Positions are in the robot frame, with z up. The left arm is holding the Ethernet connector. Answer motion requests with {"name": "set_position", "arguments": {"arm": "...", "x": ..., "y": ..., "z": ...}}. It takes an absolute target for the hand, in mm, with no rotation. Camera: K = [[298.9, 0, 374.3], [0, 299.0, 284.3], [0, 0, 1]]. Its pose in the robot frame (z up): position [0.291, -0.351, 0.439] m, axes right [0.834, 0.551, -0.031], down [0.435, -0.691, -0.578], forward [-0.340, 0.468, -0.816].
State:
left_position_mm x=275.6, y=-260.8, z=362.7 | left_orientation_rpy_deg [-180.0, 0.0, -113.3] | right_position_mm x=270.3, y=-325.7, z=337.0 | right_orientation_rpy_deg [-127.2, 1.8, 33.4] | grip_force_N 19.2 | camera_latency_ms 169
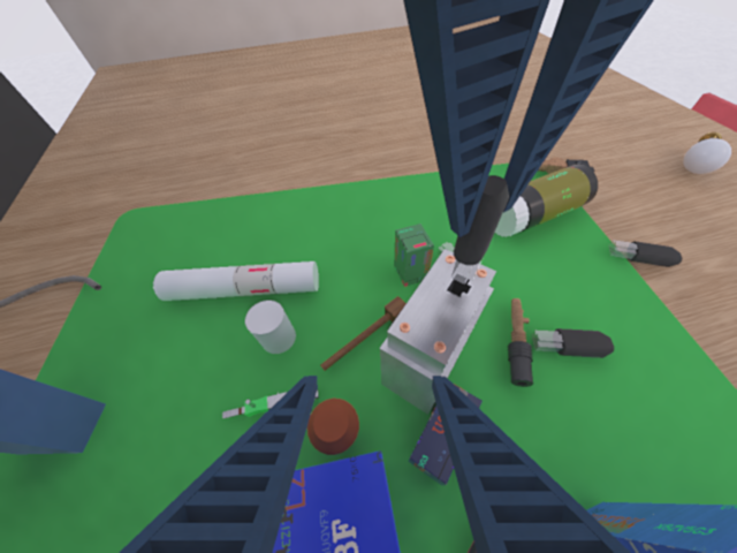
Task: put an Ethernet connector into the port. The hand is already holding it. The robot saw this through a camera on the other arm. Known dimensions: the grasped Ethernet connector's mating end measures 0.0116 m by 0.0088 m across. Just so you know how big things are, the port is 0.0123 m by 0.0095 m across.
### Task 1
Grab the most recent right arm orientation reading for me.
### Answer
[-127.2, 1.8, 33.4]
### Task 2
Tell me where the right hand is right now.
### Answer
x=270.3, y=-325.7, z=337.0
